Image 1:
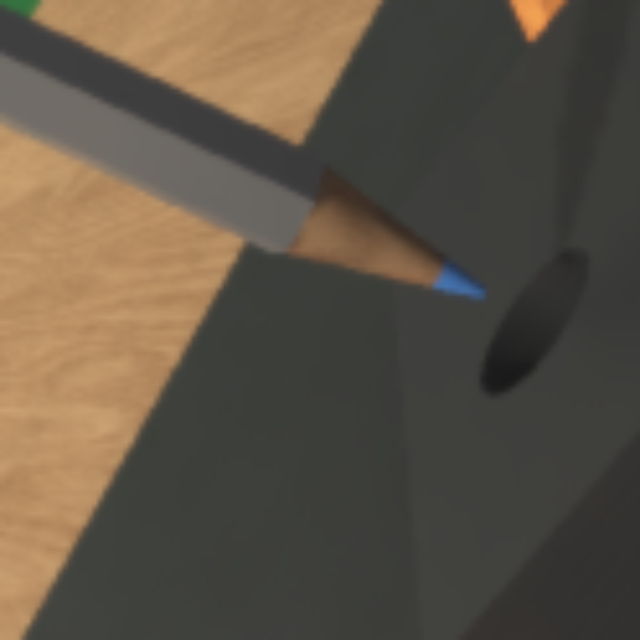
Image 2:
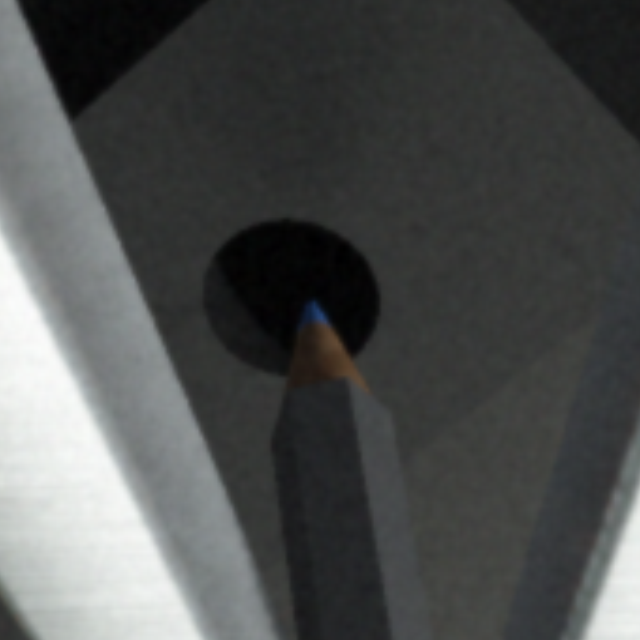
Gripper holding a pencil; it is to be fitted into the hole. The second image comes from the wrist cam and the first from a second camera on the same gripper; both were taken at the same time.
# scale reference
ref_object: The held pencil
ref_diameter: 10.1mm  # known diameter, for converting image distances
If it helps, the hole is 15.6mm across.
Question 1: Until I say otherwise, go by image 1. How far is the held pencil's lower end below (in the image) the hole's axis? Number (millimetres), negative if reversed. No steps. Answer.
0.5
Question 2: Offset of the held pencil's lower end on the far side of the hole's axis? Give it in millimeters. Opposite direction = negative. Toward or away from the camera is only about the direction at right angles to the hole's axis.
-3.3
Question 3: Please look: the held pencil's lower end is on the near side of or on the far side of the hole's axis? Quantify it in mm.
3.3 mm to the near side
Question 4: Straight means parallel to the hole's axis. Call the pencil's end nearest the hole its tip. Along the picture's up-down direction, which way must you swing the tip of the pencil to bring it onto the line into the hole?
Downward
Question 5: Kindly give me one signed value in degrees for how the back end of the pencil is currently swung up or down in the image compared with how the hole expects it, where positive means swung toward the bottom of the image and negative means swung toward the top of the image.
+9°
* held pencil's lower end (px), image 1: (483, 292)
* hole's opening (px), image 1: (534, 320)
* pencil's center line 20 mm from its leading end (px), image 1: (275, 194)
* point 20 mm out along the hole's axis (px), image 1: (347, 193)
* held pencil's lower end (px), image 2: (311, 307)
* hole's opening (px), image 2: (291, 299)
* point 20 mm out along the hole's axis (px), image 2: (278, 415)
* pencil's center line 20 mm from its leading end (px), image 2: (333, 442)
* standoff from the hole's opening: 6.1 mm
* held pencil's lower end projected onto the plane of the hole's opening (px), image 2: (314, 273)
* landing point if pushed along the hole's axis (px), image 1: (541, 332)
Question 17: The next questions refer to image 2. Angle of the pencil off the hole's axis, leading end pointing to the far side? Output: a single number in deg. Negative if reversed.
-3
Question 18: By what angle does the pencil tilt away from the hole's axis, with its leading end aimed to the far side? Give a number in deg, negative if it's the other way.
-3
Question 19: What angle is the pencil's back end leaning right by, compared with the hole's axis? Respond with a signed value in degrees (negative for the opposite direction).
8
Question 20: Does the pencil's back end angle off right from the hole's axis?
yes
